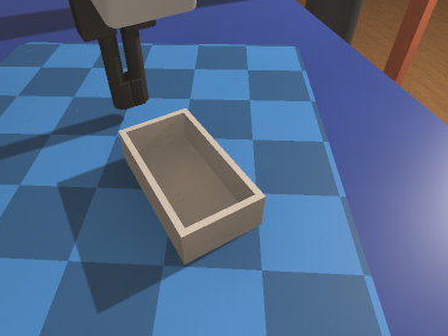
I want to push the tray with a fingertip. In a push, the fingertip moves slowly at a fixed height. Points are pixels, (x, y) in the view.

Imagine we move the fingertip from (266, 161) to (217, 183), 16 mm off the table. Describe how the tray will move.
It slides, and turns clockwise by about 25° (seen from above).

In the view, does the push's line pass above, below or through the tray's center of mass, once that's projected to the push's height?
Below it

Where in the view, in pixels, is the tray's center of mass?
(185, 178)
